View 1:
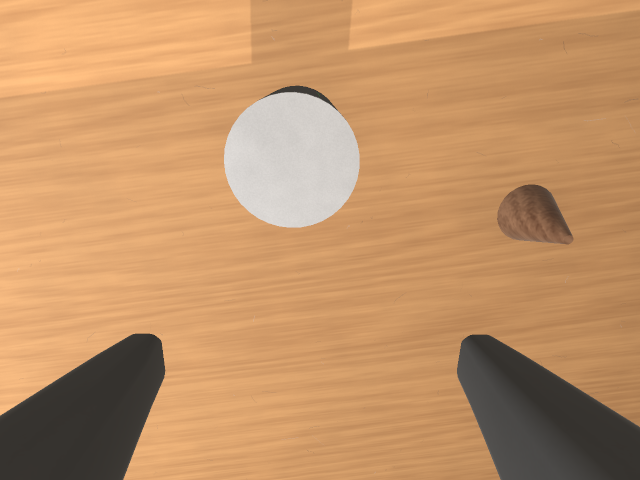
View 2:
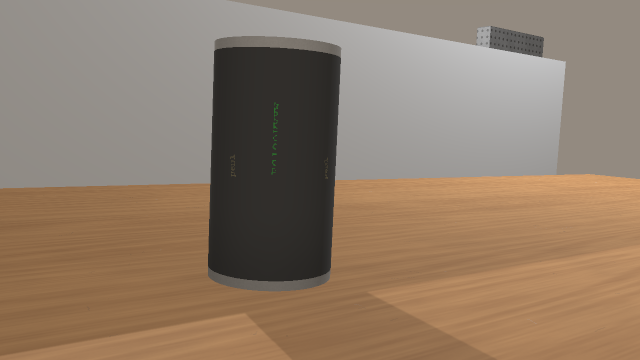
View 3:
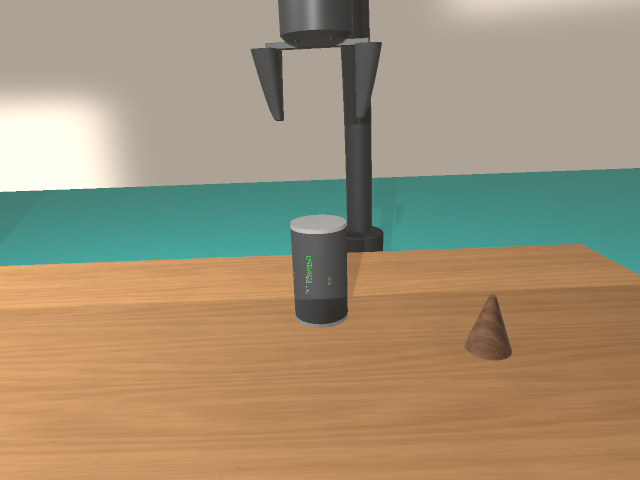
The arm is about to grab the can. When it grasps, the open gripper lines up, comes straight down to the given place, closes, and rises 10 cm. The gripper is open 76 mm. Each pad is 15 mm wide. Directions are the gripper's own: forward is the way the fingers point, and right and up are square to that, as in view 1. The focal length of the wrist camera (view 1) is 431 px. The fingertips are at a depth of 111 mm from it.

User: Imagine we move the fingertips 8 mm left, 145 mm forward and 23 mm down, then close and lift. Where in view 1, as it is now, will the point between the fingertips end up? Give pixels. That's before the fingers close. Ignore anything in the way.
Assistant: [296, 239]

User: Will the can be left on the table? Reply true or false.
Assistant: true
